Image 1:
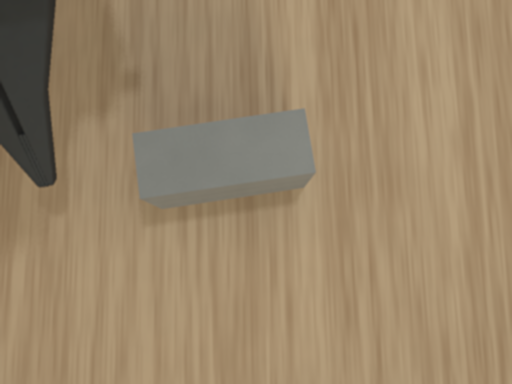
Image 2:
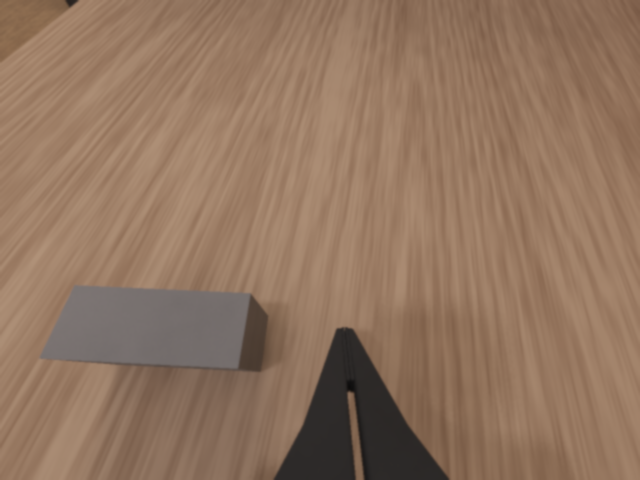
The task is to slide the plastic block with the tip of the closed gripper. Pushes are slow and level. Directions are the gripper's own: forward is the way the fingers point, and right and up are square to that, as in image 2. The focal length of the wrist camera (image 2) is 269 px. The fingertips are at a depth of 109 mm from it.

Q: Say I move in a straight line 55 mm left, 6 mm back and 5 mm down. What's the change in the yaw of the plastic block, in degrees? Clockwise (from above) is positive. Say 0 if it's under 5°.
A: 14

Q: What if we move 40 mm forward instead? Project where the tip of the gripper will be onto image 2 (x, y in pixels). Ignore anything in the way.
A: (338, 280)

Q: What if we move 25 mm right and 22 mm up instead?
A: (413, 287)
